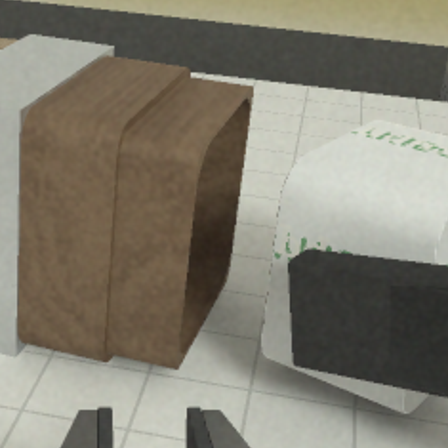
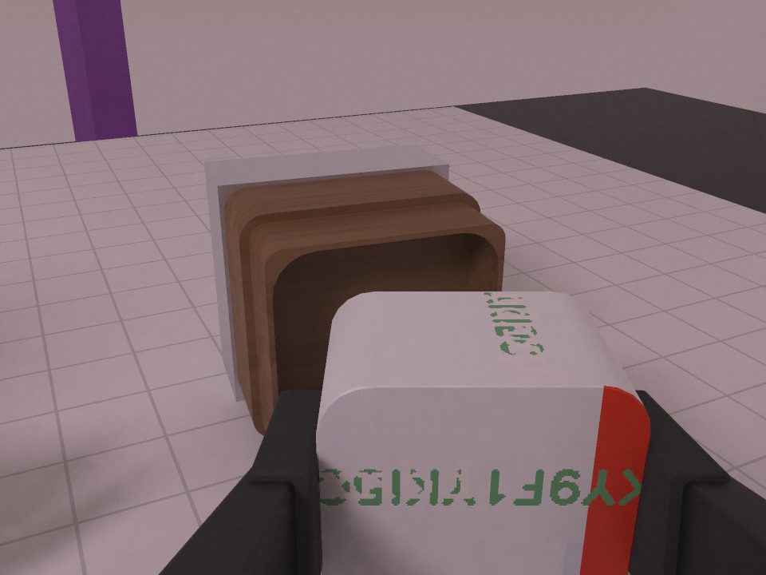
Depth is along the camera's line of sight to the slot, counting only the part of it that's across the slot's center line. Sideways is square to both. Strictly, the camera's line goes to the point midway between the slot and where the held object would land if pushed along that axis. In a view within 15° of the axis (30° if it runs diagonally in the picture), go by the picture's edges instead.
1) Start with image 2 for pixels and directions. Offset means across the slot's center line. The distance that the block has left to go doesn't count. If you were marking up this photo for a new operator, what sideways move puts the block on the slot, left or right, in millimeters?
Left, 3.8 mm

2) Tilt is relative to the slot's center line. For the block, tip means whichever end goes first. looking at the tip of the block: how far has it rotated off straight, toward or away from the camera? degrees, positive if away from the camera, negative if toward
+12°

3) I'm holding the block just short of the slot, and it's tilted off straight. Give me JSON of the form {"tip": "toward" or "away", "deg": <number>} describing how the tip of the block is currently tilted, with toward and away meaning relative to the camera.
{"tip": "away", "deg": 12}

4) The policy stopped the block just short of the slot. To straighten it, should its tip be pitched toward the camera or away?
Its tip should be pitched toward the camera.

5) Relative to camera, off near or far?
Far

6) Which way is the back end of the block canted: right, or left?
It's canted left.
